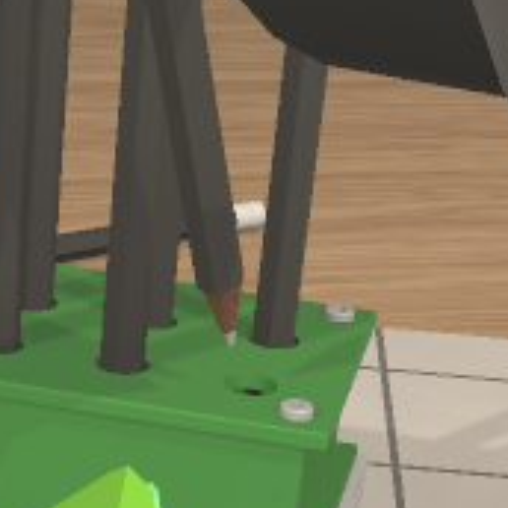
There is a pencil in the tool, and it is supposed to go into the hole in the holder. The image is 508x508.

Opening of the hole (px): (249, 384)
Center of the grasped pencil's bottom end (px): (231, 345)
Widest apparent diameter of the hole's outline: 56 px
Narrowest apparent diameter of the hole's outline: 21 px
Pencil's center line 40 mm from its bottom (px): (186, 77)
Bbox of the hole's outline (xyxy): [222, 373, 277, 395]
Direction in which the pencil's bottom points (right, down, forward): [0.20, 0.77, 0.60]
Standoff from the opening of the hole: 0.0078 m
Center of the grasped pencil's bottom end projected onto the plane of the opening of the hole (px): (225, 396)

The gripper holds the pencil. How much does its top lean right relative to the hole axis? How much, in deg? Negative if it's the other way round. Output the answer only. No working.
-13.9

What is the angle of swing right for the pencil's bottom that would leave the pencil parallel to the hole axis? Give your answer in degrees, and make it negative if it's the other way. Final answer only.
-13.9

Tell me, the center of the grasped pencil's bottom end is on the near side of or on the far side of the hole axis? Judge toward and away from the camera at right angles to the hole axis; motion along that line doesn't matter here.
Near side

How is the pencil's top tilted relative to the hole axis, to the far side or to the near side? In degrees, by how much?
Near side, 9.1°
